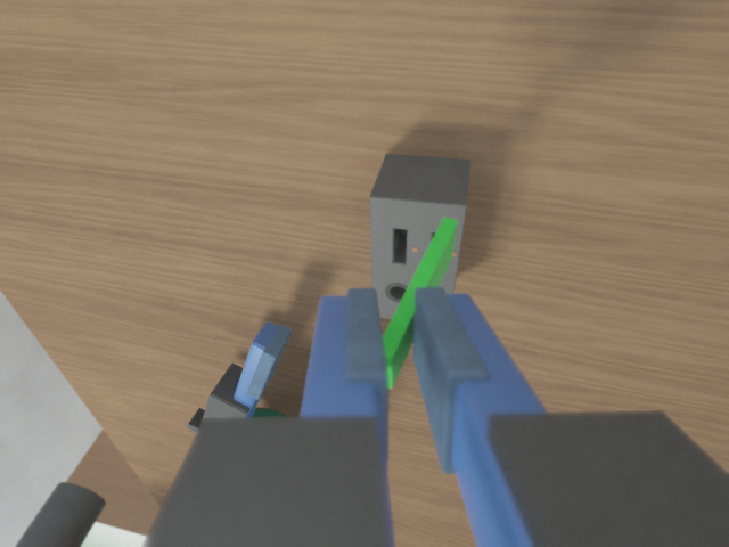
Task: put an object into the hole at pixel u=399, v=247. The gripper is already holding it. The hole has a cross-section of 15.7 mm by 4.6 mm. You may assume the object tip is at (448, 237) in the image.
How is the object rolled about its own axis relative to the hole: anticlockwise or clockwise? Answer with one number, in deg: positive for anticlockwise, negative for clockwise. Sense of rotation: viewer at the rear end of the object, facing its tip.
-2
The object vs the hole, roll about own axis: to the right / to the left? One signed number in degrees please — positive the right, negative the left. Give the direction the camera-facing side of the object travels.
2
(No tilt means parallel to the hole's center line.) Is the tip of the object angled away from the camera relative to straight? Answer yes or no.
no
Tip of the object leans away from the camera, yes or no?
No
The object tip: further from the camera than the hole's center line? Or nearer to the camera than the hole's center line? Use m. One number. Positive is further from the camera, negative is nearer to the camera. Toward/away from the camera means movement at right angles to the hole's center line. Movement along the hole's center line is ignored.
-0.0241
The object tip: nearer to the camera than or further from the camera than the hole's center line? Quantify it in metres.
0.0241 m nearer
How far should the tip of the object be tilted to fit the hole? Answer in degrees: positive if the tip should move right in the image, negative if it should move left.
-12°
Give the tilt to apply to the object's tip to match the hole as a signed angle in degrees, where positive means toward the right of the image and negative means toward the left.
-12°
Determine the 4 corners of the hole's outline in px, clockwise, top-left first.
(393, 229), (407, 230), (405, 264), (393, 263)
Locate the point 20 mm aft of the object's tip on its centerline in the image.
(424, 288)
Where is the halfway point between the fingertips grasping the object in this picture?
(394, 325)
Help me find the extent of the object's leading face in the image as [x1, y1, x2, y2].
[439, 216, 458, 256]
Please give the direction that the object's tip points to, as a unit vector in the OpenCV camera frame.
[0.44, -0.70, 0.57]
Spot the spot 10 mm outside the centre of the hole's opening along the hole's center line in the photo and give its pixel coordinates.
(395, 265)
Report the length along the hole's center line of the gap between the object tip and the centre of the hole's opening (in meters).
0.0205
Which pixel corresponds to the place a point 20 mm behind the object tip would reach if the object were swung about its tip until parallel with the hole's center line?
(442, 284)
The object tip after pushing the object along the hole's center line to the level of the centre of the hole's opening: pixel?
(453, 198)
